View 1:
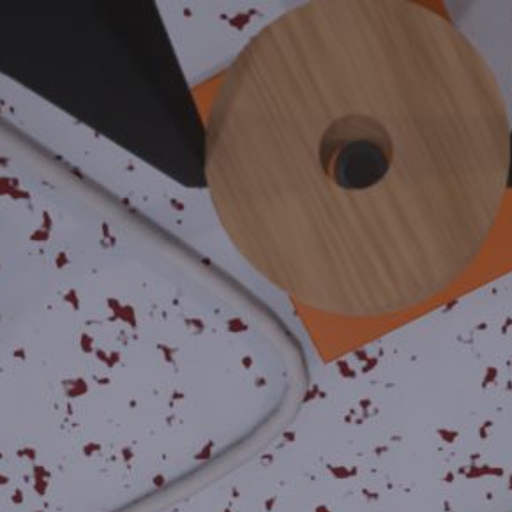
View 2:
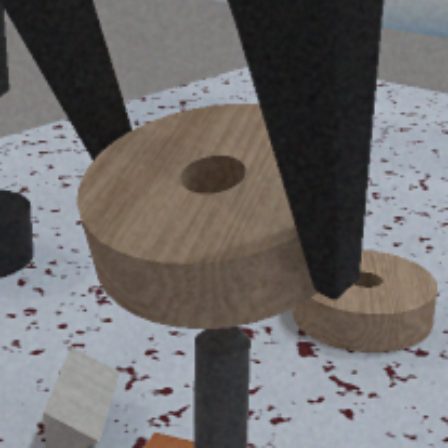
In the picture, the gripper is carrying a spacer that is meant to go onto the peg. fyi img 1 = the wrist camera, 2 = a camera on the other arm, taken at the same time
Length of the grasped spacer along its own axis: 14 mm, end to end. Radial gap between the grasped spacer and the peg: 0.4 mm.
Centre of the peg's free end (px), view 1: (361, 170)
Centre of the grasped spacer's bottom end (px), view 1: (361, 174)
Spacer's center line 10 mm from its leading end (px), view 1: (357, 158)
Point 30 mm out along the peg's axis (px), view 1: (361, 178)
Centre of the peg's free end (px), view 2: (222, 331)
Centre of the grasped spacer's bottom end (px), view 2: (224, 237)
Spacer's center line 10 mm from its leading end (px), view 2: (216, 191)
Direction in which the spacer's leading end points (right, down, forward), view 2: [0.12, 0.81, 0.57]
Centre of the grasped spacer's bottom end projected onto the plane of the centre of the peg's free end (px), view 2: (222, 331)
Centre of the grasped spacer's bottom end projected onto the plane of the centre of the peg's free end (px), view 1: (361, 169)

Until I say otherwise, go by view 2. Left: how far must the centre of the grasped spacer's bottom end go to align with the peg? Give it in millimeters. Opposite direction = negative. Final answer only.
0

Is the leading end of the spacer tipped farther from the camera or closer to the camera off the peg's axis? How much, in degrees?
14° farther

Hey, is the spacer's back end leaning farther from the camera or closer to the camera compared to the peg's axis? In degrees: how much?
14° closer

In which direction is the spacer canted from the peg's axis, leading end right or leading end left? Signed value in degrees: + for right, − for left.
9
